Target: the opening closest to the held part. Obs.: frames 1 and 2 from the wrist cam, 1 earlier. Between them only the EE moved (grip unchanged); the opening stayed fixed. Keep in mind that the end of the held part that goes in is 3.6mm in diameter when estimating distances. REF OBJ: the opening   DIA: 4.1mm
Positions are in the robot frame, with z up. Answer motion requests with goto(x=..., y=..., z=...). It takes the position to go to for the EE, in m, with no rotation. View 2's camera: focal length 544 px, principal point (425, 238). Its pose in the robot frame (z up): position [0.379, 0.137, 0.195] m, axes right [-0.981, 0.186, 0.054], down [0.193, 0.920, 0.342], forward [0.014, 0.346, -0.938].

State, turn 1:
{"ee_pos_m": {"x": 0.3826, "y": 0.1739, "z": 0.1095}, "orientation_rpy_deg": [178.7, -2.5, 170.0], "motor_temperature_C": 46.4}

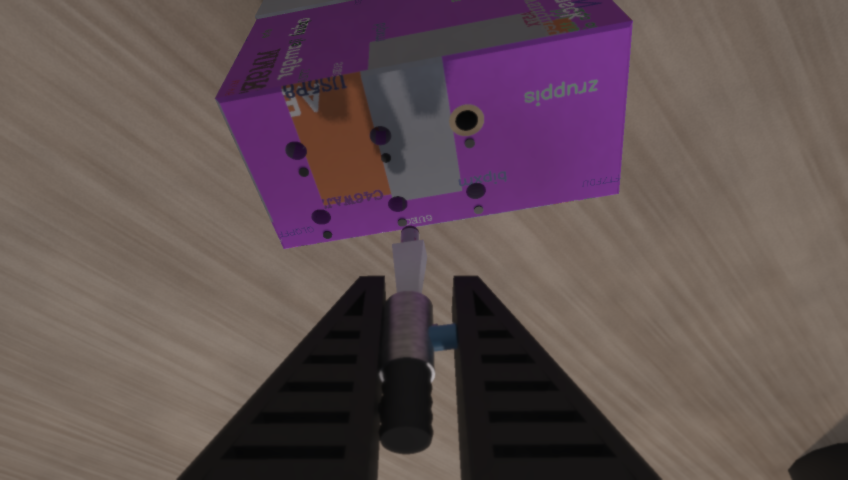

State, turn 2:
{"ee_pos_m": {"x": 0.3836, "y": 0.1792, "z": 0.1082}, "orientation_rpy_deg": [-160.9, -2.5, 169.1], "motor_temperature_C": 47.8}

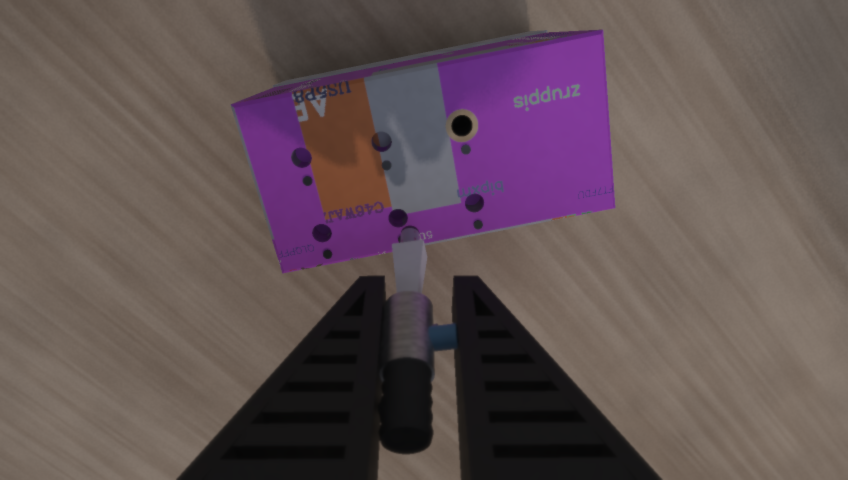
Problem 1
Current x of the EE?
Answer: 0.3836
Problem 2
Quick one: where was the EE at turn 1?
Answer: {"x": 0.3826, "y": 0.1739, "z": 0.1095}
